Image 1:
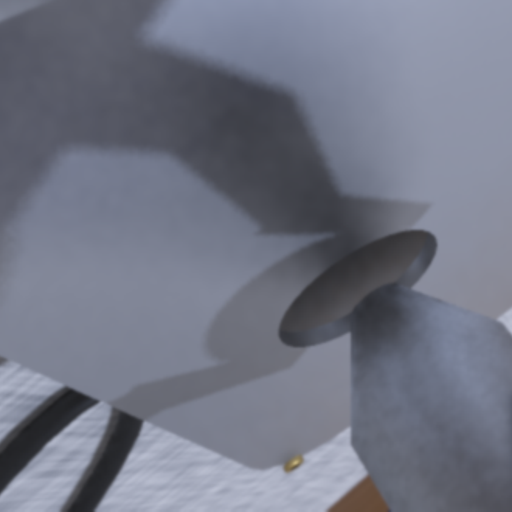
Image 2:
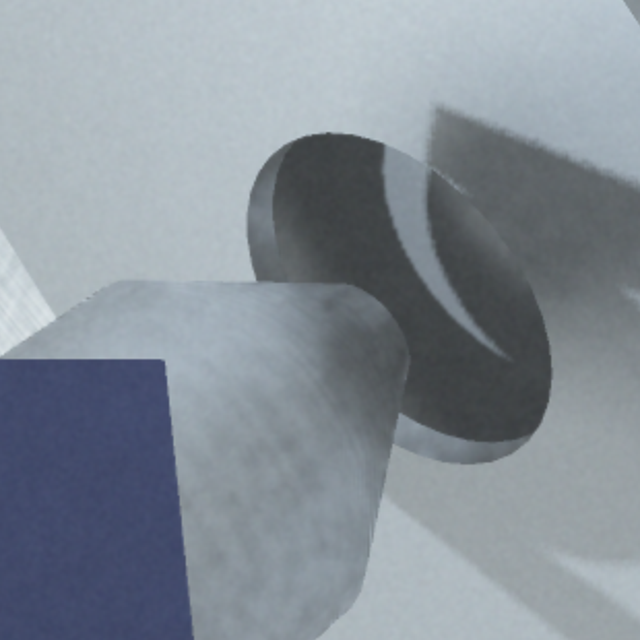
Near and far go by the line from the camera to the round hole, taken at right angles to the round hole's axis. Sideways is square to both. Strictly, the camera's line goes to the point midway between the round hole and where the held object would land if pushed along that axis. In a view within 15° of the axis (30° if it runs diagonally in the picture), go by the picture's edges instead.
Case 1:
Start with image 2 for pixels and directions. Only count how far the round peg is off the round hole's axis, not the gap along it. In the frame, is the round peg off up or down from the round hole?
down

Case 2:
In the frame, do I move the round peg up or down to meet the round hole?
up

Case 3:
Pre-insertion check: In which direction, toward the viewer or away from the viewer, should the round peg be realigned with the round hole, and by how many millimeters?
Toward the viewer, 1 mm

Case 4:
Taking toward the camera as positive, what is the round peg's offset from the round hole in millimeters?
-1 mm

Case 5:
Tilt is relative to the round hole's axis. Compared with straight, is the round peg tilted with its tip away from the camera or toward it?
It's tilted with its tip toward the camera.

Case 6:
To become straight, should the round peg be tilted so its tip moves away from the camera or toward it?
It should be tilted so its tip moves away from the camera.

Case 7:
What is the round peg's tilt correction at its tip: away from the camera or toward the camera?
The tip needs 2° away from the camera.
